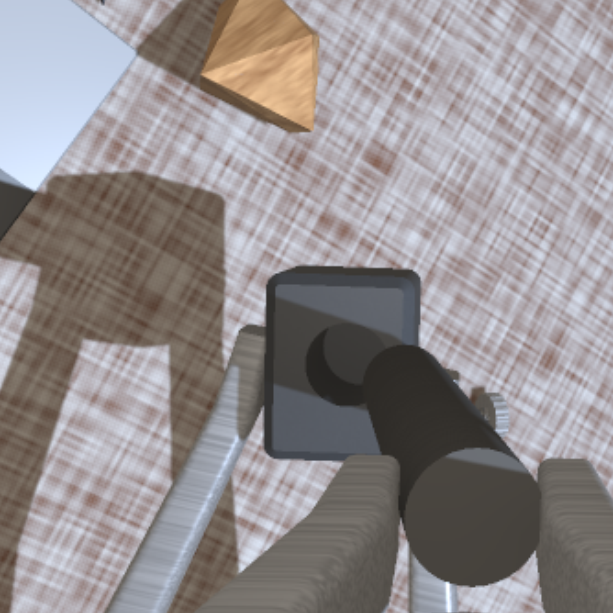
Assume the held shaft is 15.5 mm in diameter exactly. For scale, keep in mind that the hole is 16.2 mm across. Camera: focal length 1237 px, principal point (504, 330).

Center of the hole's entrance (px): (347, 365)
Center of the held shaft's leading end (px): (404, 385)
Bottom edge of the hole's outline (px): (348, 406)
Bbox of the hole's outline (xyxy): [305, 323, 389, 406]
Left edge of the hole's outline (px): (305, 365)
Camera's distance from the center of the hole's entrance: 23.9 cm
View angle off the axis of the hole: 9°
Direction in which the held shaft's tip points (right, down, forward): [-0.16, -0.10, 0.98]

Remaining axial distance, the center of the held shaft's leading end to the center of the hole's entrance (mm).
Can't tell exactly when looking along the axis: roughly 0 to 19 mm. A look from the side would help.
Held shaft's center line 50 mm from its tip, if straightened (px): (385, 435)
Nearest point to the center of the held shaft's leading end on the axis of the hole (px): (343, 370)

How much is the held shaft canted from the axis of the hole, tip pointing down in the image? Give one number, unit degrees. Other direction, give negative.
0

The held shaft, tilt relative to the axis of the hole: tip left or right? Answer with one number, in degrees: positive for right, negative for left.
-8

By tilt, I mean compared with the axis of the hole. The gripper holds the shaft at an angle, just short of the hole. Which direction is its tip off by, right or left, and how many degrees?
Left, 8 degrees

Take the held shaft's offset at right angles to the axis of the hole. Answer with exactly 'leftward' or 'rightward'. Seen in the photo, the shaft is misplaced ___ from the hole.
rightward

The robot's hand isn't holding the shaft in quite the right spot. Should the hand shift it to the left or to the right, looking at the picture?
It should shift it to the left.

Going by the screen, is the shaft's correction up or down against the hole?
The correction is up on the screen.

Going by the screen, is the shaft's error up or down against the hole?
The error is down on the screen.
